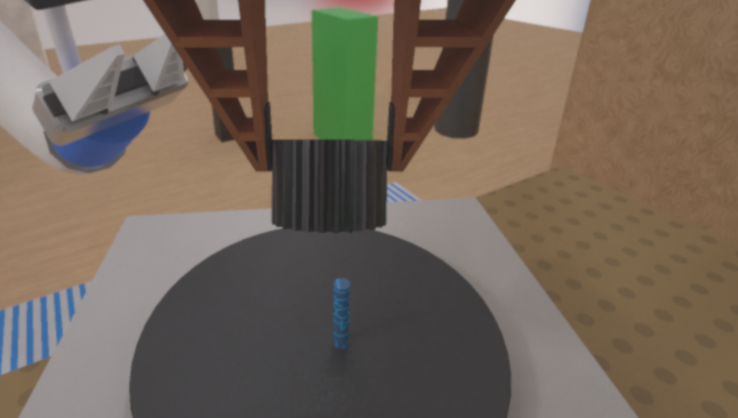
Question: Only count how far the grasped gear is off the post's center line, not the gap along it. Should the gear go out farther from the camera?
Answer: Yes

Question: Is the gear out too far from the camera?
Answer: No

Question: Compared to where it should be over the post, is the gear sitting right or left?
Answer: left

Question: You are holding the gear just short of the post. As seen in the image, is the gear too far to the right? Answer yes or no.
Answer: No

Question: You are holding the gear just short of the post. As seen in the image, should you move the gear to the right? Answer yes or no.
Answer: Yes

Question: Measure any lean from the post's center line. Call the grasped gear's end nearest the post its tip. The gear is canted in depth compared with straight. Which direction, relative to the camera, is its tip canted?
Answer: Toward the camera
